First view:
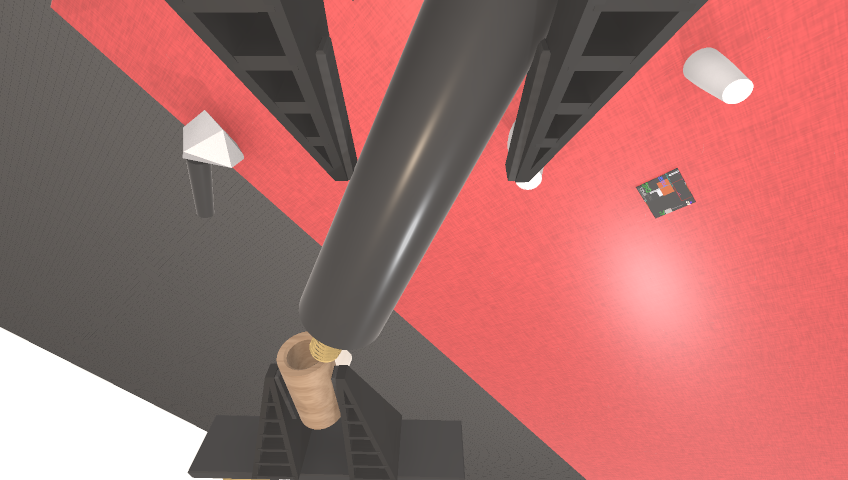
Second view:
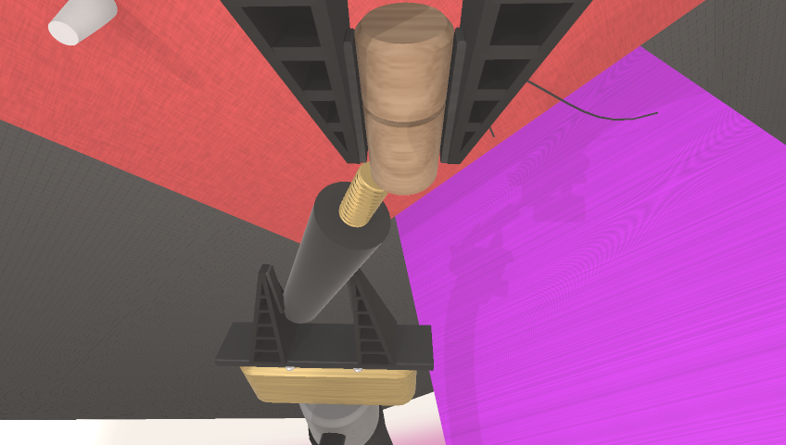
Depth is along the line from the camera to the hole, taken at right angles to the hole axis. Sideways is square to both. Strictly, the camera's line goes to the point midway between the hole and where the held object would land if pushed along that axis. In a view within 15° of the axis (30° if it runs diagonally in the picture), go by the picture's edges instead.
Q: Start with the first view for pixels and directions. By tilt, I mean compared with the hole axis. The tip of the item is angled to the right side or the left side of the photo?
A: It is angled to the left side.
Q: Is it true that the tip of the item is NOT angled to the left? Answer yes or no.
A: no
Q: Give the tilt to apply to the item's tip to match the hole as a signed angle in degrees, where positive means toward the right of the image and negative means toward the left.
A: +22°
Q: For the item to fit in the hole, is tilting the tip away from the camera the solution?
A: No
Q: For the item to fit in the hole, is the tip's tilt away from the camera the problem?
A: Yes
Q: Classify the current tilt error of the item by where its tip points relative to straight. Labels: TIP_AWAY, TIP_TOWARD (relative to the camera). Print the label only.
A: TIP_AWAY
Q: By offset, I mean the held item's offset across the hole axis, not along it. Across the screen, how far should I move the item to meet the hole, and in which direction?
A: 6 mm to the left
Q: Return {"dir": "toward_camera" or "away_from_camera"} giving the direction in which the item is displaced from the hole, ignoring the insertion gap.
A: {"dir": "toward_camera"}
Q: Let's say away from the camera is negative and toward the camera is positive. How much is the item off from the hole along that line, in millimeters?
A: +3 mm
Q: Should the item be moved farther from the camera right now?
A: Yes
